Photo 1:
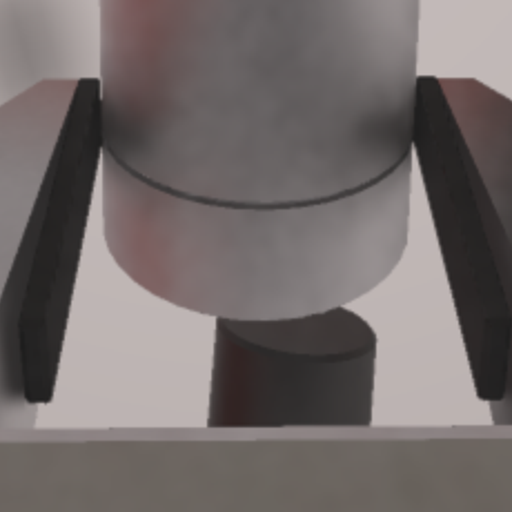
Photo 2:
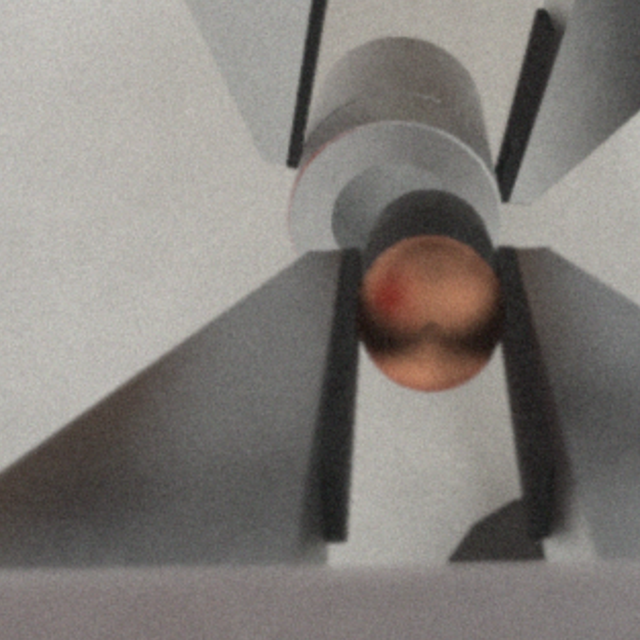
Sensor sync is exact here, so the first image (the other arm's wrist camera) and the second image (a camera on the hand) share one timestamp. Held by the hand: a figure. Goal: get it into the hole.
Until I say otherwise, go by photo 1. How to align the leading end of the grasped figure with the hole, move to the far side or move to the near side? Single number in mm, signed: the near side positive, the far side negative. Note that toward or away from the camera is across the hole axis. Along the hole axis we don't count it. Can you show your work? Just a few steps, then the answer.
Photo 1: leading end at (296, 322), hole at (255, 218)
Photo 2: leading end at (429, 250), hole at (395, 222)
Let g be the gap along the axis, d the offset away from photo 1's camera, and s the offset to the right in photo 1
s ≈ 4.2 mm
In photo 1 it looks 9.3 mm out along the axis: 0.83 g - 0.56 d + 0.01 s = 9.3
In photo 2 it looks 3.4 mm out along the axis: 0.47 g + 0.88 d + 0.09 s = 3.4
Solving: g = 9.9 mm, d = -1.9 mm
Final answer: -1.9
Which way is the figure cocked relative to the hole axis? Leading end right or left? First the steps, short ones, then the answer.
Leading end at (296, 322)
10 mm back along its center line: (287, 432)
If it were straight, that would be at (294, 411)
The difference has a component of 6.4 px left
At about 10.3 px/mm, that's 6.4 / 10.3 = 0.6 mm
Its back end leans asin(0.6 / 10) = 3° that way, so its leading end points right
Final answer: Right
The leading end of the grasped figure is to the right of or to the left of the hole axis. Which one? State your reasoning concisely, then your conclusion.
Leading end at (296, 322), hole at (255, 218)
Gap along the axis ≈ 9.8 mm
Pushed straight in, it lands at (299, 231)
Its miss has a component of 44.0 px right
Scale that way ≈ 10.44 px/mm
Offset = 44.0 / 10.44 = 4.2 mm
Final answer: Right
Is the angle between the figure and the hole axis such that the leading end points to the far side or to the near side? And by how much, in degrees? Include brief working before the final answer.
Leading end at (296, 322)
10 mm back along its center line: (287, 432)
If it were straight, that would be at (294, 411)
The difference has a component of 26.0 px to the near side
At about 8.15 px/mm, that's 26.0 / 8.15 = 3.2 mm
Its back end leans asin(3.2 / 10) = 19° that way, so its leading end points to the far side
Final answer: Far side, 19°
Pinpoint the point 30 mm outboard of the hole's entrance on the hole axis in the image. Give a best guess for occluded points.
(250, 480)
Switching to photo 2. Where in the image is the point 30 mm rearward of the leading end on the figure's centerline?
(430, 312)
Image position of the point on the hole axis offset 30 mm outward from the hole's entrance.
(391, 359)
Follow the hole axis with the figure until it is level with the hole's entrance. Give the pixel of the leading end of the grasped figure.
(427, 213)
